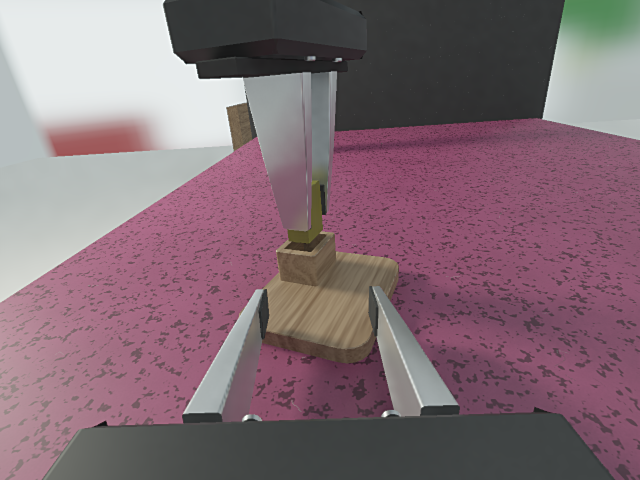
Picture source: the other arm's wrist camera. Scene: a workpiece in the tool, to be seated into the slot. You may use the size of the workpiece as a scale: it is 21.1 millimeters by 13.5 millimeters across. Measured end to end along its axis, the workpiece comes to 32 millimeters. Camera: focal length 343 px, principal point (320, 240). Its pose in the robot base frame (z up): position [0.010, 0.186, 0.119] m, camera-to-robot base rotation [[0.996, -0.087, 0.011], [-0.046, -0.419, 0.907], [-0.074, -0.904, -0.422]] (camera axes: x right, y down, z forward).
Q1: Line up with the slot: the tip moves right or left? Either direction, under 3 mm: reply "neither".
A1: neither

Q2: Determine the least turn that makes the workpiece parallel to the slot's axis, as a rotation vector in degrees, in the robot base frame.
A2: [0, 0, 0]

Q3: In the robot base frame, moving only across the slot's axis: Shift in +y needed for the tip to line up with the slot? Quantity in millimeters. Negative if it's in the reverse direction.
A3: -1

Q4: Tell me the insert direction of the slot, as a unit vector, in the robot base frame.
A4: [0.00, 0.00, -1.00]

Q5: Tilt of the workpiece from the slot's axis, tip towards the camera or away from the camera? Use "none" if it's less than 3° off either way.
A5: none

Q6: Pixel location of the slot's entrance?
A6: (306, 241)

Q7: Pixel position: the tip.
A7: (306, 235)

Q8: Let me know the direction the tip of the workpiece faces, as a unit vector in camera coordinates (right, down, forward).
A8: [0.07, 0.90, 0.42]

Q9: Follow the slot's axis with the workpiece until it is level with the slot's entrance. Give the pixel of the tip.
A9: (306, 240)
